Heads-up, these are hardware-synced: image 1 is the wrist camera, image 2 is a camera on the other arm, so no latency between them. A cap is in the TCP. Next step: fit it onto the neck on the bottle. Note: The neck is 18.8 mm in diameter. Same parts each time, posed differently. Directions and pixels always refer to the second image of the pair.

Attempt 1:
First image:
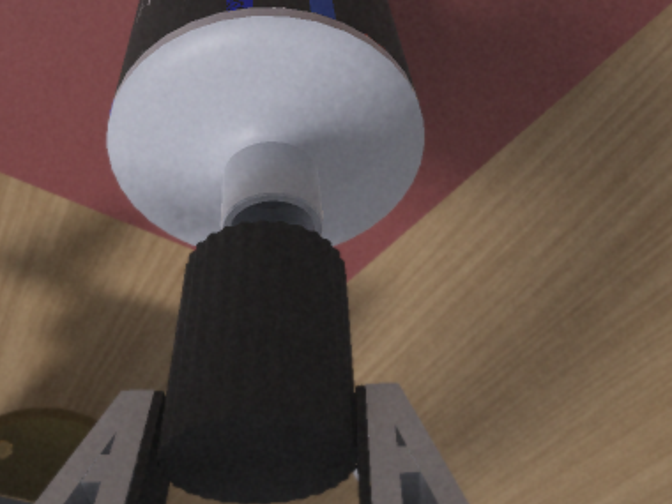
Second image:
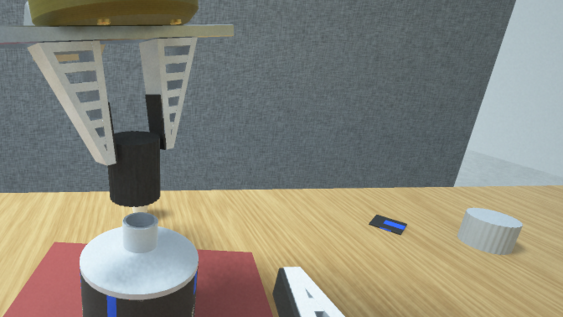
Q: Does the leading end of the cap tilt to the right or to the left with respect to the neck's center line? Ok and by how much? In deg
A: Right, 2°
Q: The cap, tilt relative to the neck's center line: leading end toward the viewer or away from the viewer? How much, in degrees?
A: Away, 1°
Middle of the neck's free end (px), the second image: [140, 220]

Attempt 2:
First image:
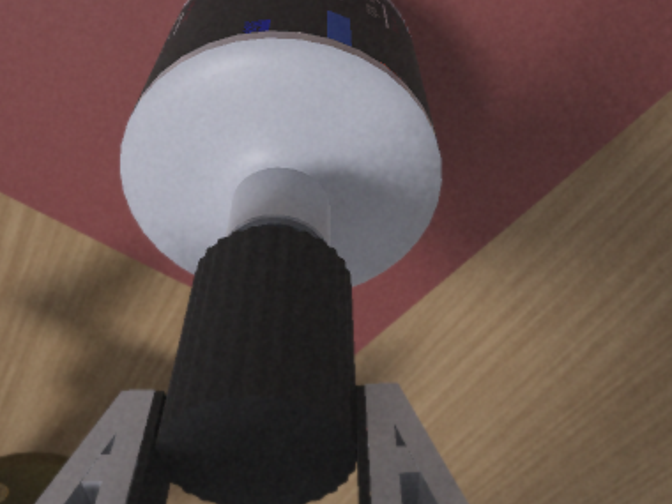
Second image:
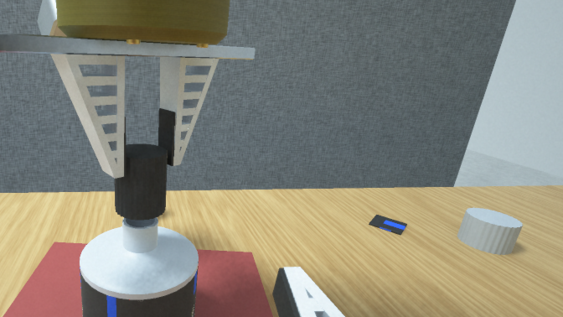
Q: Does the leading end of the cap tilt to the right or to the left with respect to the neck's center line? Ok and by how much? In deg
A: 0°
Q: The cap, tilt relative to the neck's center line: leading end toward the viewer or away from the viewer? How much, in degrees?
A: 0°
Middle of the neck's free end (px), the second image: [140, 220]

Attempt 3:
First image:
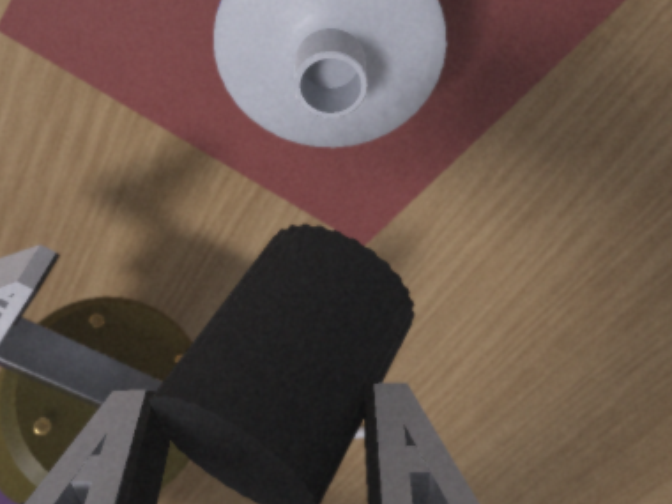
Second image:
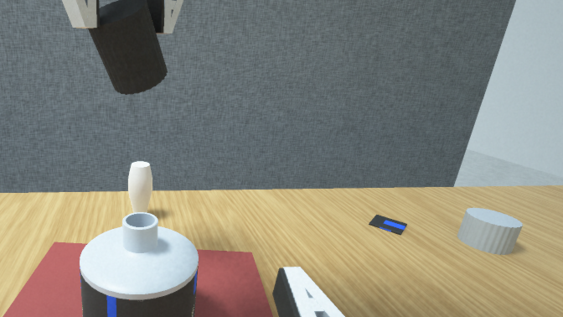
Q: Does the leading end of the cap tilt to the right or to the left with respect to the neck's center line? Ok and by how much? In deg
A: Right, 19°
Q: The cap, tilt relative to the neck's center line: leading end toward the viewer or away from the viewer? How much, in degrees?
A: Away, 23°
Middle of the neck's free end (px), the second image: [140, 220]
